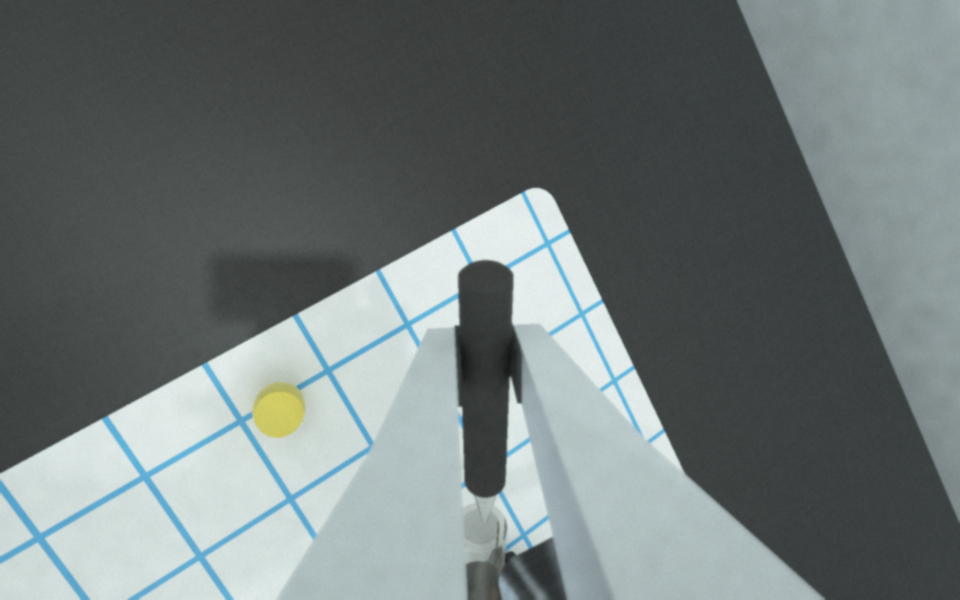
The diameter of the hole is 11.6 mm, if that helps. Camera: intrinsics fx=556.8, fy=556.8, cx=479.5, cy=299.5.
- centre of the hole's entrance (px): (480, 526)
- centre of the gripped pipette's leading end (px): (484, 519)
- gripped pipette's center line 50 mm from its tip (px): (485, 404)
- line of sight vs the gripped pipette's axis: 32°
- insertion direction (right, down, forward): [-0.02, 0.78, 0.63]
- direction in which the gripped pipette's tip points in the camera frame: [0.00, 0.80, 0.60]

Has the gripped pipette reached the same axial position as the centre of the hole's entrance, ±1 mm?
yes
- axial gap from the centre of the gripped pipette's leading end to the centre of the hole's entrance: 0.001 m
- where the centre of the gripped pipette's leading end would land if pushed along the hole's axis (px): (484, 520)
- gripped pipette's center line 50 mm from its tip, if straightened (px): (489, 411)

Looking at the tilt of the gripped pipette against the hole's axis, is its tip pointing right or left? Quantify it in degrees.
right, 1°

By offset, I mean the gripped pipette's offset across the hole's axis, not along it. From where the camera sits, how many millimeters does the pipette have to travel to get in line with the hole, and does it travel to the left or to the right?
1 mm, to the left

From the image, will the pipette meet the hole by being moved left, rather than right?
Yes

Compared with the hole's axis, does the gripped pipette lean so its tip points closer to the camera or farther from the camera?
closer

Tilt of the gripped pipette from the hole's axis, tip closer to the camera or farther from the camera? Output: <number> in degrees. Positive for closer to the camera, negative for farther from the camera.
2

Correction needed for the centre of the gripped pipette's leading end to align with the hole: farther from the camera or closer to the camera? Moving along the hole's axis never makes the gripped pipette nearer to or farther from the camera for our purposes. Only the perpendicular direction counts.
closer

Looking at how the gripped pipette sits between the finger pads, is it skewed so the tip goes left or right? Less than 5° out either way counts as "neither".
neither
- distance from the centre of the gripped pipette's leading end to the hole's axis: 0.002 m
